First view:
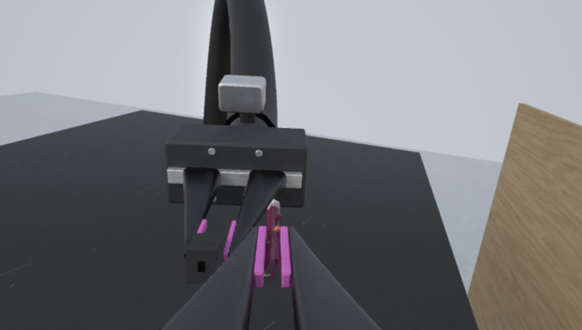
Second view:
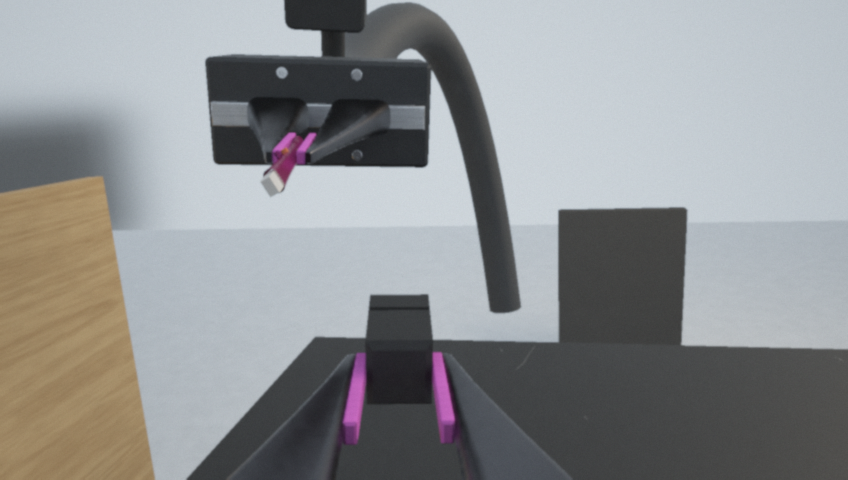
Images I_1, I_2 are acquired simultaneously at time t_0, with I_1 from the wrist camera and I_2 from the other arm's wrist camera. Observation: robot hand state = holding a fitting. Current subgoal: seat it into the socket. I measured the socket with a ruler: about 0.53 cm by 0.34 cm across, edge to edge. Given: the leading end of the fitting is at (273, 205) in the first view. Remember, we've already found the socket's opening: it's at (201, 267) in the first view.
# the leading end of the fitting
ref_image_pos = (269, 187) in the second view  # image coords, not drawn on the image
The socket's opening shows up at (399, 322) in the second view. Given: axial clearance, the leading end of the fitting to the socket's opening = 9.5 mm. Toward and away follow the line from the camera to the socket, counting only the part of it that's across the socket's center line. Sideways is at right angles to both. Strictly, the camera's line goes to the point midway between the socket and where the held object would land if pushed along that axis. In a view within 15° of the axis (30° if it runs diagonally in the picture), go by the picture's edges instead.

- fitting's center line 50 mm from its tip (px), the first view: (272, 255)
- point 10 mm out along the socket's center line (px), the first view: (196, 276)
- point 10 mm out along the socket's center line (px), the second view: (399, 304)
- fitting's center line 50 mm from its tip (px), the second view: (296, 150)
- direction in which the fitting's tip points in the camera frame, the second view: [0.07, 0.31, -0.95]
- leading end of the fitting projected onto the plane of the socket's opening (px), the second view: (261, 198)
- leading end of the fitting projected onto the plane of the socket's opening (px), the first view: (274, 199)

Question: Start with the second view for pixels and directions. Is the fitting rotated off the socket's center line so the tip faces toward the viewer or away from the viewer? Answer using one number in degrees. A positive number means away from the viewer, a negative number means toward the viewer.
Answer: -3

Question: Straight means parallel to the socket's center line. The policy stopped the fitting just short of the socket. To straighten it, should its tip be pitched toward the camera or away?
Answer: Its tip should be pitched away from the camera.

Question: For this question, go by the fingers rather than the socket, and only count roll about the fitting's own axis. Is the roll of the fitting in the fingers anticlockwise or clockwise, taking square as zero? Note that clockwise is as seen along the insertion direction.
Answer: clockwise

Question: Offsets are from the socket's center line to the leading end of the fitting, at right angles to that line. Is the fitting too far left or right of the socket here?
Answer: left

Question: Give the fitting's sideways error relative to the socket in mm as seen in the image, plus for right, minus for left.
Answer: -40.1 mm

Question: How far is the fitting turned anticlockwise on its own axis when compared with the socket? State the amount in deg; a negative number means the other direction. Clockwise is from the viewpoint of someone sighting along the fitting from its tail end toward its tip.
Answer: -29

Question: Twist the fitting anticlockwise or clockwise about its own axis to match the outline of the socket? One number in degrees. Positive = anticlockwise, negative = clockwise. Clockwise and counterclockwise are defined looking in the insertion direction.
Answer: 29

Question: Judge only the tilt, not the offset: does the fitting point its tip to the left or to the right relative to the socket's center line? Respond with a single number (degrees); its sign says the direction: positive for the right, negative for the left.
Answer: 1

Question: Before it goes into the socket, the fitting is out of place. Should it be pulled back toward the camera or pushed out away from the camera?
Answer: Pushed out

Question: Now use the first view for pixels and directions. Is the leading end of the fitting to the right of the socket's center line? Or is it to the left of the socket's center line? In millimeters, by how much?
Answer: right, 20.0 mm
